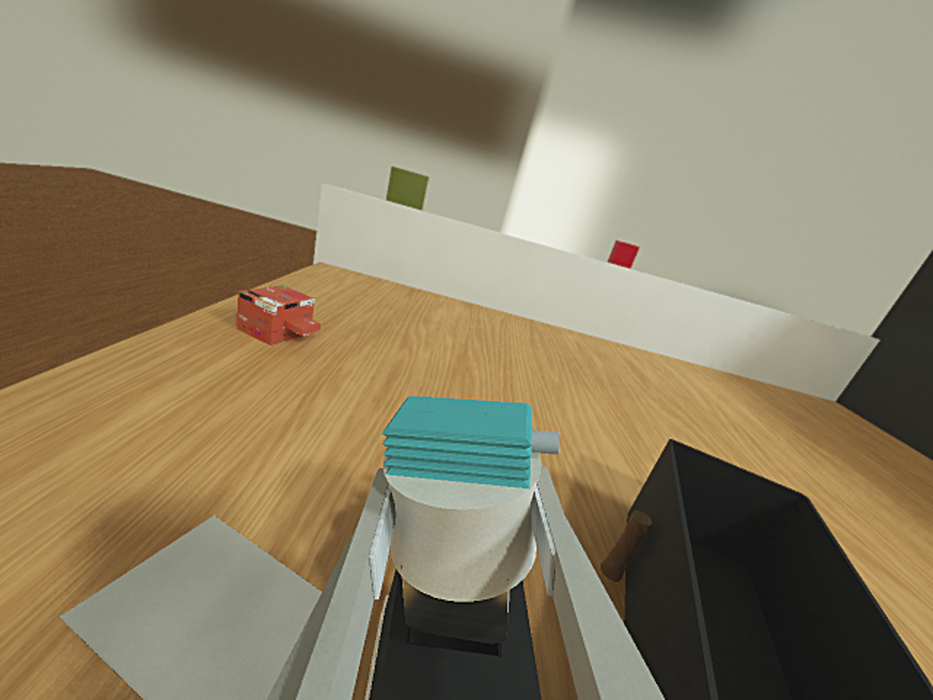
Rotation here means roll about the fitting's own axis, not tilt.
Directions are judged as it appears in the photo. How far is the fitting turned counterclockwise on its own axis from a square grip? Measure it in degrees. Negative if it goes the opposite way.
-10.2
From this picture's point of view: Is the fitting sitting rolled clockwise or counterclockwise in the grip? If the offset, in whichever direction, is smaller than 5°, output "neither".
Clockwise
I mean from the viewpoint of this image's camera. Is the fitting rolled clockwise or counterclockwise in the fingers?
Clockwise
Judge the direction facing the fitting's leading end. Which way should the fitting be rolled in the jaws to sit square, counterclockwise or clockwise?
Clockwise
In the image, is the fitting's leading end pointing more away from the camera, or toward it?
Away
